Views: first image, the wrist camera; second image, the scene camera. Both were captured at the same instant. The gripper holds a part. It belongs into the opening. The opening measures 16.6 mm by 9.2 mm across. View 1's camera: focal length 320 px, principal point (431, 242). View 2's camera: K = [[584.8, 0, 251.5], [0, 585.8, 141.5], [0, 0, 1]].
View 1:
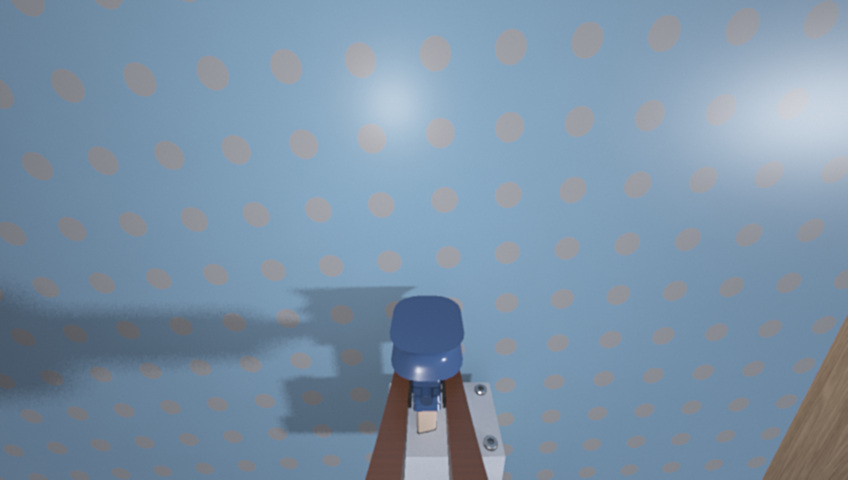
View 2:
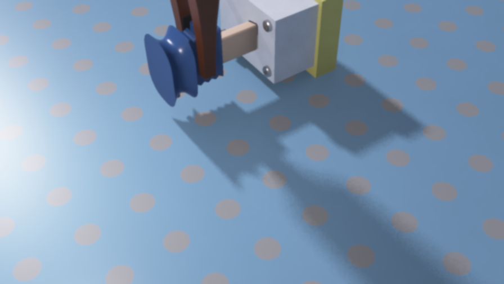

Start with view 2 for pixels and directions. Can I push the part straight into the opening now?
Yes. It's lined up and straight, so guide it straight in.
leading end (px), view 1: (426, 417)
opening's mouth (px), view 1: (426, 417)
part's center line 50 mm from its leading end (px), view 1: (427, 334)
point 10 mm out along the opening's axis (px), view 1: (426, 402)
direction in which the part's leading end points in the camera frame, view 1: [-0.01, 0.92, 0.39]
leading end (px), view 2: (252, 34)
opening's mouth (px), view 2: (253, 34)
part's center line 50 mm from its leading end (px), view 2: (172, 66)
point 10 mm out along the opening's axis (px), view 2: (237, 40)
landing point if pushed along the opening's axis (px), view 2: (253, 34)
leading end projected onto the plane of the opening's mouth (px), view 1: (426, 417)
